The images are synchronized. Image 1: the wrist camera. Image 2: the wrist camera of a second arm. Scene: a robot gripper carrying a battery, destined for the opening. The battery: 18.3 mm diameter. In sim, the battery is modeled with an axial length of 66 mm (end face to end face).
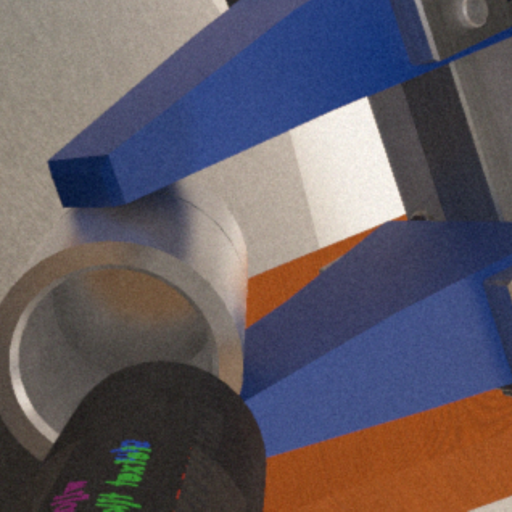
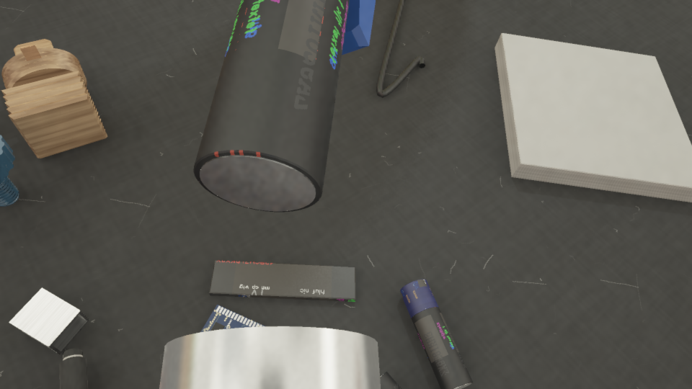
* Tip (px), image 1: (164, 462)
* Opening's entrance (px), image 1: (114, 365)
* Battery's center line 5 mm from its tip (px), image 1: (156, 484)
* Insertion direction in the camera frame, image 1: [0.02, -0.16, 0.99]
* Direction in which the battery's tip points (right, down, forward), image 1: [0.05, -0.02, 1.00]
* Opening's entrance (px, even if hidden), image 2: (274, 348)
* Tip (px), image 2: (258, 186)
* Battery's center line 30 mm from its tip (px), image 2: (290, 31)
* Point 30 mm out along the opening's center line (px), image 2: (279, 159)
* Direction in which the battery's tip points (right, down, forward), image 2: [-0.10, 0.89, -0.44]
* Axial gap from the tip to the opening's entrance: 2.12 cm
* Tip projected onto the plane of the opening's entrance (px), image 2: (250, 339)
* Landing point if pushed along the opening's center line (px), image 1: (182, 361)

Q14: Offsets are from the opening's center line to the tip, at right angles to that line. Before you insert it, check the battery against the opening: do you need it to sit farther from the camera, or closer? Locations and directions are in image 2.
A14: Farther

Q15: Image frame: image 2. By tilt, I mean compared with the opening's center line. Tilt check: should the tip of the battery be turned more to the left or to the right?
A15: right

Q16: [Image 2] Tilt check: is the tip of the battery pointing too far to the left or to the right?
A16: left

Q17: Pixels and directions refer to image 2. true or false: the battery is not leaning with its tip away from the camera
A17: false

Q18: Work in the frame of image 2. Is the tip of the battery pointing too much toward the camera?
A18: No

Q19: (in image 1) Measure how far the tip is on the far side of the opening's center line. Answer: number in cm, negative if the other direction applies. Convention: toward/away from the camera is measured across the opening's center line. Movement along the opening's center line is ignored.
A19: -0.24
